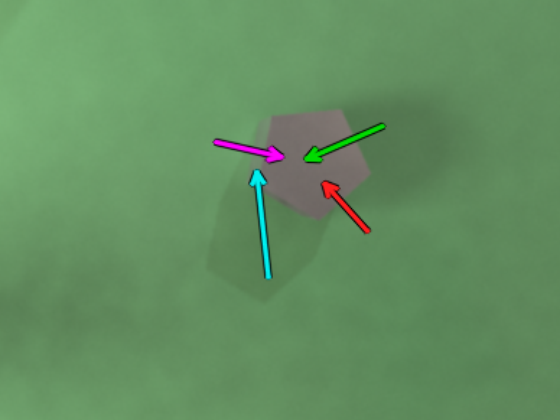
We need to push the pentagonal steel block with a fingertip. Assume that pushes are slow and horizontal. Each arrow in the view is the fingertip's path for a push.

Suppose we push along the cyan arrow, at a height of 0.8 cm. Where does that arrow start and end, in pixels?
From (268, 277) to (256, 172)

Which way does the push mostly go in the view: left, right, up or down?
up

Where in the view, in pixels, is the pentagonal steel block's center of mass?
(303, 161)

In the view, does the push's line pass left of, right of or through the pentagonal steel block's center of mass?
Left of it

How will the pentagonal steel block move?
It slides, and turns clockwise by about 35° (seen from above).
